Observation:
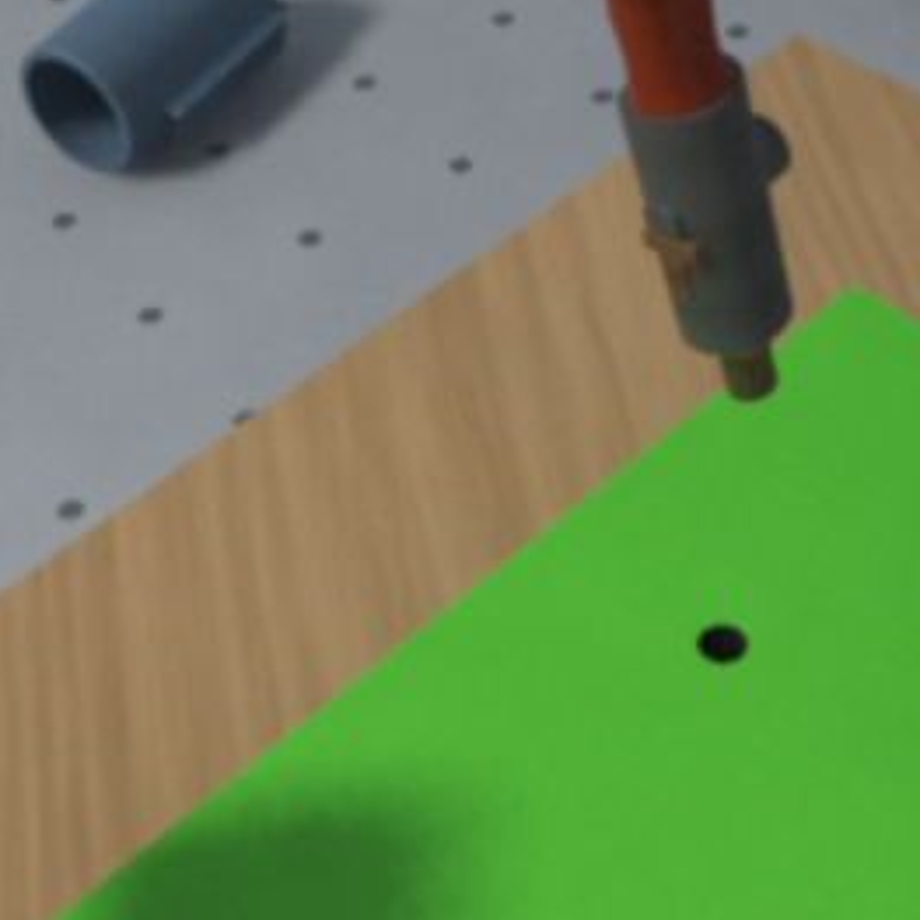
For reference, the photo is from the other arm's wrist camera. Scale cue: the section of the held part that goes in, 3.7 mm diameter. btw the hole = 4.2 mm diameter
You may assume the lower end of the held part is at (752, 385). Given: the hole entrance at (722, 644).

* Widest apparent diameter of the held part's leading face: 53 px
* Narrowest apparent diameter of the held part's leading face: 33 px
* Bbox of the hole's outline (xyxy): [696, 624, 748, 664]
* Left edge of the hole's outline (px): (696, 642)
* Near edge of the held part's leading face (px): (751, 403)
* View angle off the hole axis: 39 degrees
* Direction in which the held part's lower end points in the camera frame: [0.28, 0.62, 0.73]
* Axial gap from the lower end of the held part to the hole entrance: 26.9 mm
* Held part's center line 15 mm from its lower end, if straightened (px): (765, 208)
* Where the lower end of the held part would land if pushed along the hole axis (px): (735, 633)
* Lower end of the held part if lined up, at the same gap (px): (737, 396)
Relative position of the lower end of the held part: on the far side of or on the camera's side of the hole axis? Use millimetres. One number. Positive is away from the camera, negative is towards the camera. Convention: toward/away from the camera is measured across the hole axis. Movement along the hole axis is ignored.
1.2
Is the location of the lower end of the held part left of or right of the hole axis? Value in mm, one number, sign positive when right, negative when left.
1.0
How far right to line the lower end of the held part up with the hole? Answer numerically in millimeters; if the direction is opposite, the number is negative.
-1.0
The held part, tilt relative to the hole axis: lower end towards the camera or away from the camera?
Towards
